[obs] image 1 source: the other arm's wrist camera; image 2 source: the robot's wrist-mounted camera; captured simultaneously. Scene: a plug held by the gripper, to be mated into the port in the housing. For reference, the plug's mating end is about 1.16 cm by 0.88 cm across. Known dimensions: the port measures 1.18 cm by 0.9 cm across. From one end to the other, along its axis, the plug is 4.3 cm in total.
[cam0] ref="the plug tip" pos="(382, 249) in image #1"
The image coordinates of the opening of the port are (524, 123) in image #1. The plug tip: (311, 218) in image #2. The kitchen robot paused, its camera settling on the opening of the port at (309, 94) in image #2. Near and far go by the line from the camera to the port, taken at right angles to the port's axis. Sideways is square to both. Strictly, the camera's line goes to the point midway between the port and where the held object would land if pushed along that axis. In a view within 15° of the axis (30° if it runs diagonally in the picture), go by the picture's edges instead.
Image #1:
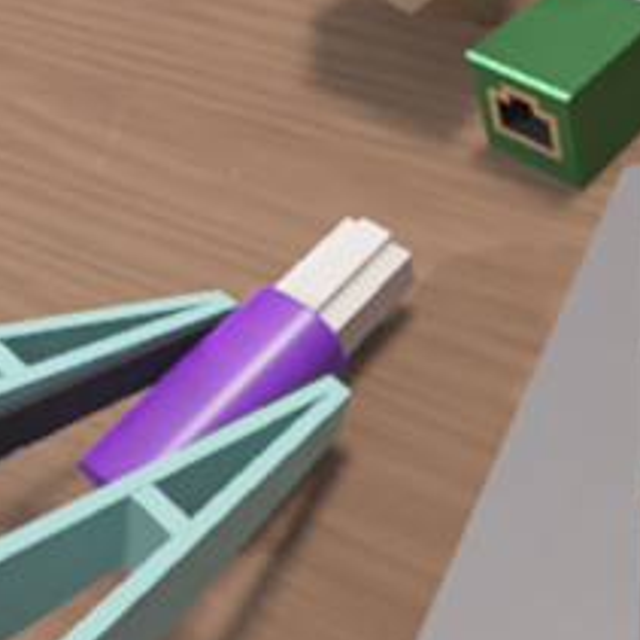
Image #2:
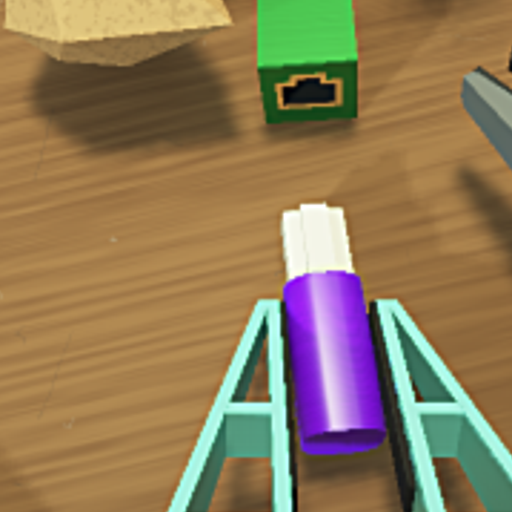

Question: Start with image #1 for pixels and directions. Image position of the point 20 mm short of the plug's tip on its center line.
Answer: (277, 355)

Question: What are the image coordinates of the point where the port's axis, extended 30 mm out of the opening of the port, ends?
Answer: (387, 245)

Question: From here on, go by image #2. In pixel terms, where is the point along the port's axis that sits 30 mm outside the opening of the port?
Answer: (315, 213)

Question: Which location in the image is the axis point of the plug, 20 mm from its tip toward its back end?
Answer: (324, 312)

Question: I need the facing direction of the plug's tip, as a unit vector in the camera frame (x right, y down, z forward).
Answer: [-0.08, -0.80, 0.60]

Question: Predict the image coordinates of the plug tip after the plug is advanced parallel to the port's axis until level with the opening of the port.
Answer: (305, 97)

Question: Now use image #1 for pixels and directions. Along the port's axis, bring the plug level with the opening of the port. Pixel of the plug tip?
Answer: (521, 126)

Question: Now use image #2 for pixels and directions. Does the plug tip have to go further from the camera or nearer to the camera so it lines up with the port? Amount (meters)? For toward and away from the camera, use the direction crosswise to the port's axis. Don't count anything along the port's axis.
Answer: 0.001 m nearer

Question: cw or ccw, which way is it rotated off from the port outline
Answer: cw

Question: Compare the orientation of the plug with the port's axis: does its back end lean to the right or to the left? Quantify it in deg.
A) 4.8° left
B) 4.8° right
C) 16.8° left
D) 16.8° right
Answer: B
